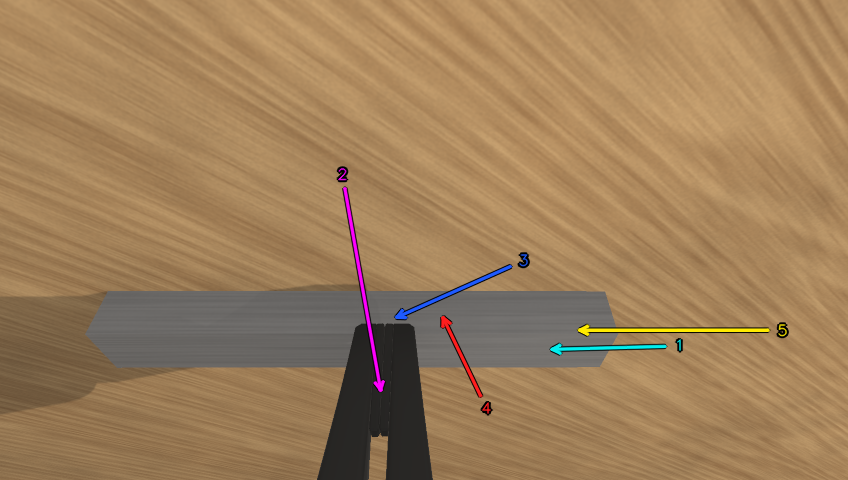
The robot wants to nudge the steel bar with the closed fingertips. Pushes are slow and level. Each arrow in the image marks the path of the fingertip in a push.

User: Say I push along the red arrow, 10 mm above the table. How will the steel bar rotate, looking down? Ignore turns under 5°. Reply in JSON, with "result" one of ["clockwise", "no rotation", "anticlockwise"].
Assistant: {"result": "anticlockwise"}

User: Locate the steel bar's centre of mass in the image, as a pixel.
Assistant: (358, 329)
